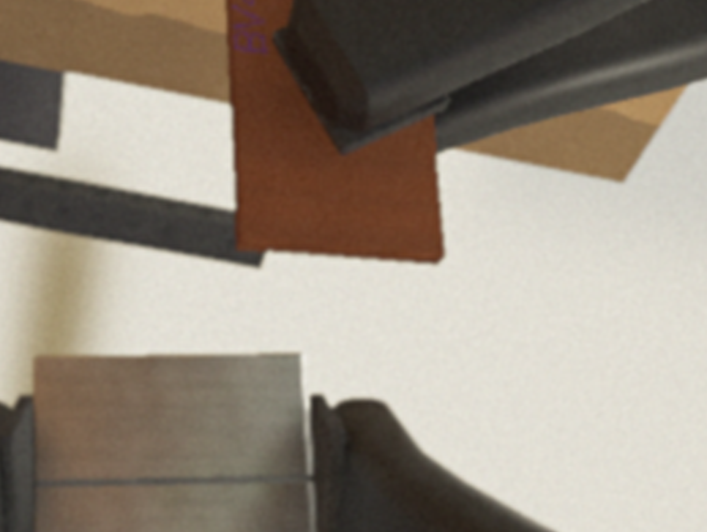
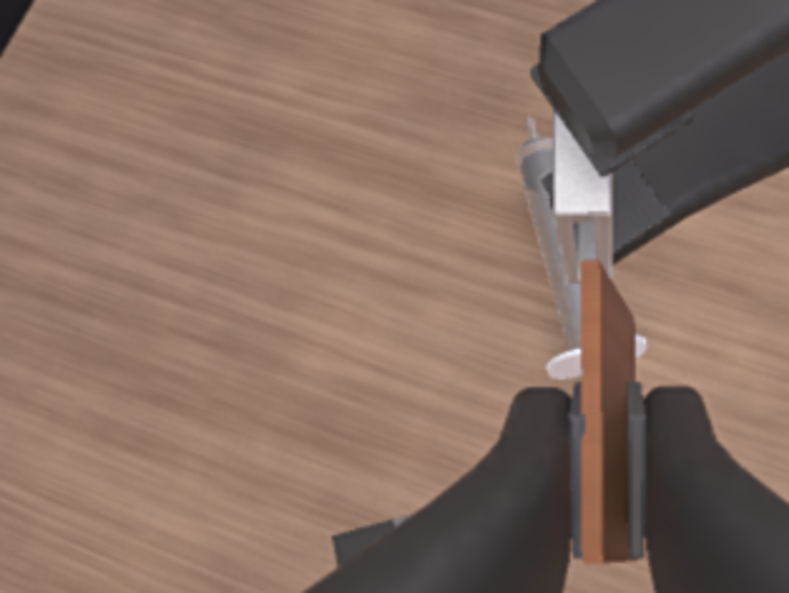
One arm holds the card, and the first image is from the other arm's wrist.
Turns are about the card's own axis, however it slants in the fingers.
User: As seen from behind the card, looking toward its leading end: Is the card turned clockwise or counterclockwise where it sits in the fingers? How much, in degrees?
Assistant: counterclockwise, 10.3°

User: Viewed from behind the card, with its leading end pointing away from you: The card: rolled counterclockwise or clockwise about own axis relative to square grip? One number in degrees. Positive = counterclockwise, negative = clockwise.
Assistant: 10.3
